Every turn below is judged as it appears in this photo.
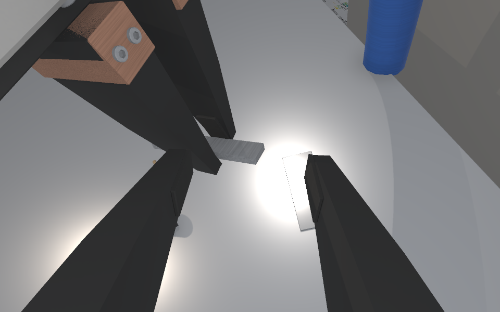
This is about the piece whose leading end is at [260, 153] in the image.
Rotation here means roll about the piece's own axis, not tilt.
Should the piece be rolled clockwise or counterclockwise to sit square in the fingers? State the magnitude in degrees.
Counterclockwise, 21.1°

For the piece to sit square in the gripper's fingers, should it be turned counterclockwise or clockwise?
Counterclockwise
